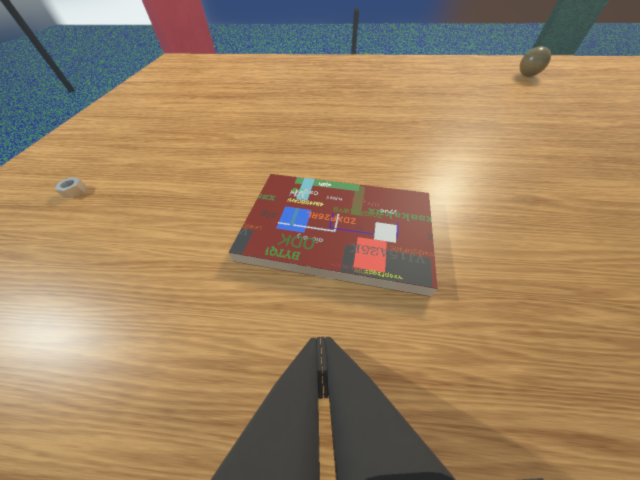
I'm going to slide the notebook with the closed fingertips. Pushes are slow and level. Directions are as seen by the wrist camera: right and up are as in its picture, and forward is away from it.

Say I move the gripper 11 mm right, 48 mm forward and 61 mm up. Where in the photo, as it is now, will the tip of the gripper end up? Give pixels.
[335, 244]

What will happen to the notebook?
It slides along with almost no turn.

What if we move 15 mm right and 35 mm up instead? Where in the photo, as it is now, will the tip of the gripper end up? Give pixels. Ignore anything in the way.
[345, 289]

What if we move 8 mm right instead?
[334, 347]
